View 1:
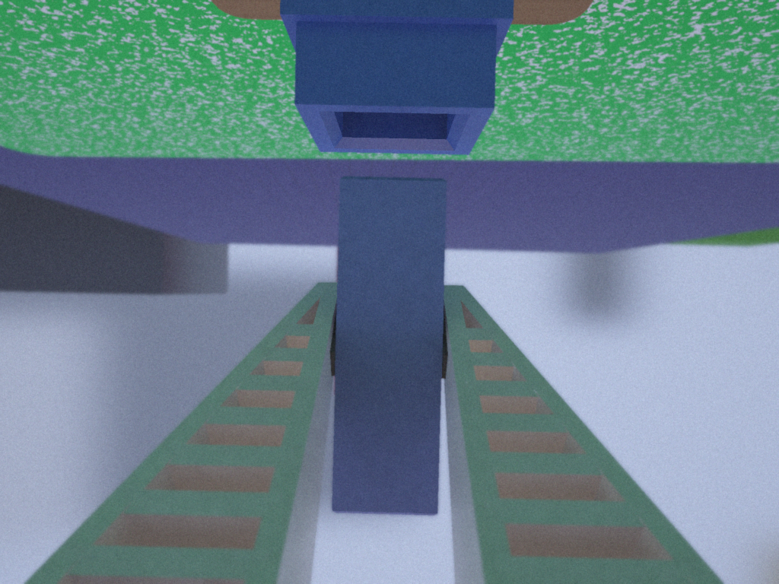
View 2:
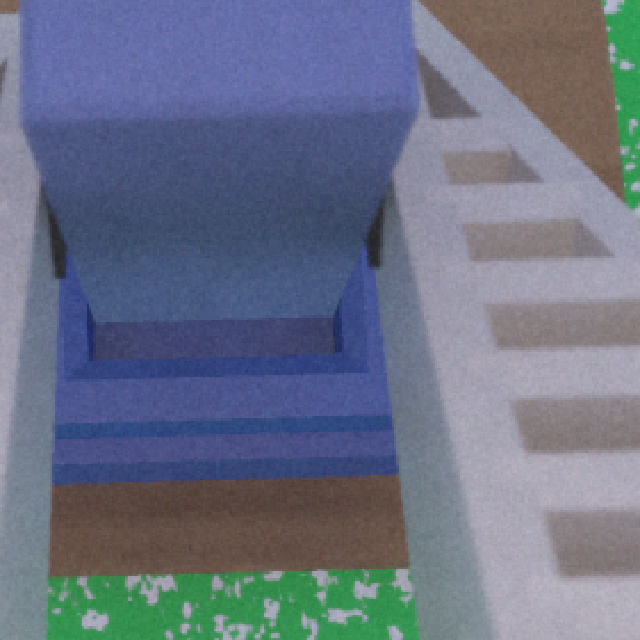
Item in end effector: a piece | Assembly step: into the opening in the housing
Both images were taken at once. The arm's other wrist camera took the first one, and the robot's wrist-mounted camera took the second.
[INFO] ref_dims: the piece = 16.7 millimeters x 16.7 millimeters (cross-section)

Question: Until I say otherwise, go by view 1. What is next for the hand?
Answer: It's lined up and straight, so guide it straight in.
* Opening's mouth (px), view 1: [394, 133]
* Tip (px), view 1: [393, 185]
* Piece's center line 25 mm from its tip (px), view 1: [389, 332]
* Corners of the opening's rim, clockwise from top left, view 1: [331, 114], [457, 117], [446, 148], [342, 146]
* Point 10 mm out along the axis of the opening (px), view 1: [393, 191]
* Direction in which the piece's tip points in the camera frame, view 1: [0.03, -1.00, -0.01]
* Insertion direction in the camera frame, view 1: [0.02, -1.00, 0.00]
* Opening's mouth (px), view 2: [210, 226]
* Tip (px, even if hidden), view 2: [209, 205]
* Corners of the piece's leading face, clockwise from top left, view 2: [100, 104], [312, 97], [323, 309], [104, 316]
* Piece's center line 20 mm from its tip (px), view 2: [210, 130]
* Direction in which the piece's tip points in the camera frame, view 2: [0.03, 0.30, 0.95]
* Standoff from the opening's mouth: 9.0 mm
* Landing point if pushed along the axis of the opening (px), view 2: [210, 231]
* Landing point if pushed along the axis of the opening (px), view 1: [394, 132]
